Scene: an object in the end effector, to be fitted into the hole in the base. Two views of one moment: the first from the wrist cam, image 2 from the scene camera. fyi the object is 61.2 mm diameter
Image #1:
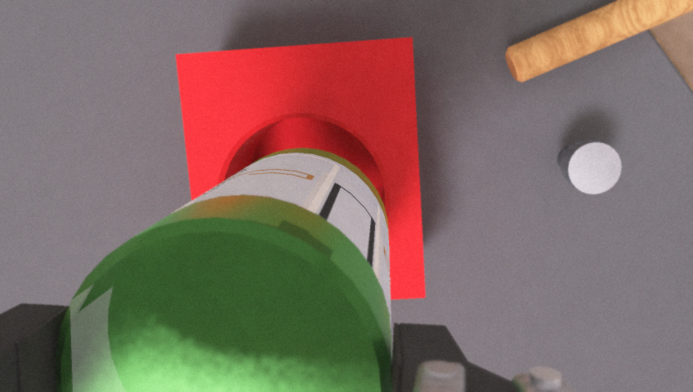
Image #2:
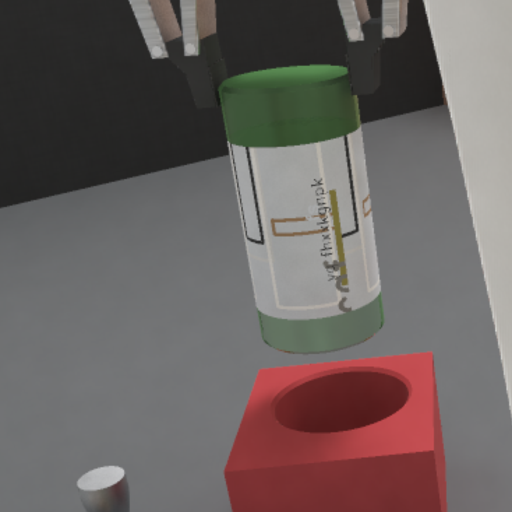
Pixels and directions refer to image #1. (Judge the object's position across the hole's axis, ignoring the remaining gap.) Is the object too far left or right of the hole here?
right
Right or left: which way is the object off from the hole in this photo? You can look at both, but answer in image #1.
It's off to the right.
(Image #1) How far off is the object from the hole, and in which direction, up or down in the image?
4.9 mm down
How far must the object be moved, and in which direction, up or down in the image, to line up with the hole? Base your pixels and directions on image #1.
4.9 mm up
